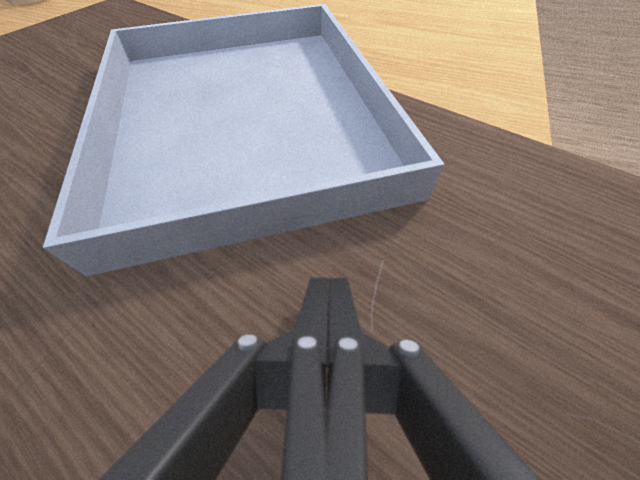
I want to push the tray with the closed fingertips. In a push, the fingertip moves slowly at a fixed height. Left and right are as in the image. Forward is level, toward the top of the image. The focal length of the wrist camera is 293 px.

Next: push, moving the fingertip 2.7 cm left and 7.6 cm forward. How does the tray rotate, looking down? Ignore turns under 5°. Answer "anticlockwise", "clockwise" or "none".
none

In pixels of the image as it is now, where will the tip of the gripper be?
(279, 168)

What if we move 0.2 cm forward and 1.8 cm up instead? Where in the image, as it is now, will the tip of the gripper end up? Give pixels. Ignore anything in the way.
(329, 269)
